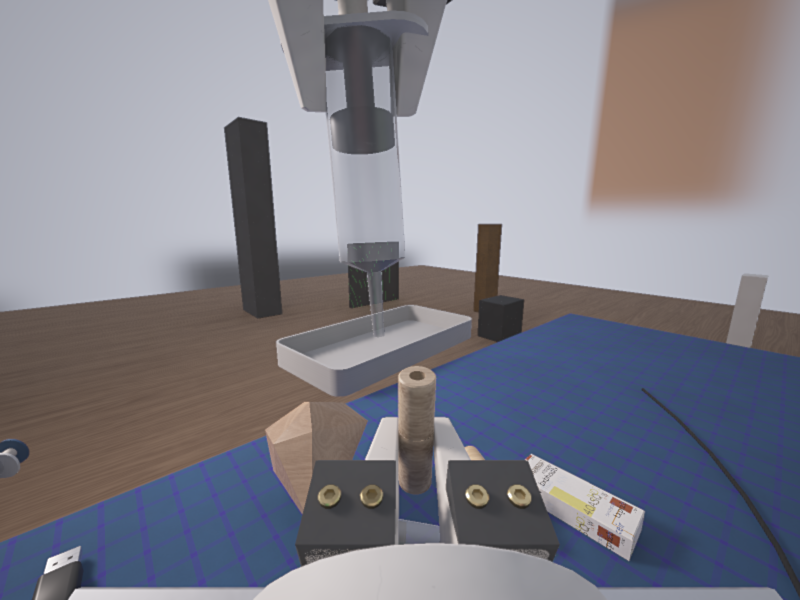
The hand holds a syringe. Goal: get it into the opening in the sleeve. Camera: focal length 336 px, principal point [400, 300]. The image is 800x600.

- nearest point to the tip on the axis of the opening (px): [418, 337]
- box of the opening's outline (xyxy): [409, 370, 425, 380]
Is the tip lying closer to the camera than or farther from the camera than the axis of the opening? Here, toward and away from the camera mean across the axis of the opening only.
farther
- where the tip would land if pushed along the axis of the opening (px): [379, 373]
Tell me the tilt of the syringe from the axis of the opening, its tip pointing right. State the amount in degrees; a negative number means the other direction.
4
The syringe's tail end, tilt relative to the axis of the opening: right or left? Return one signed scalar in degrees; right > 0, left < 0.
-4
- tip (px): [379, 335]
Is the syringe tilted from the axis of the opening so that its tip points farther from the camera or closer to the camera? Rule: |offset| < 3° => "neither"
closer
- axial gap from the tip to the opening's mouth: 11.5 mm
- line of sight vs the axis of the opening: 56°
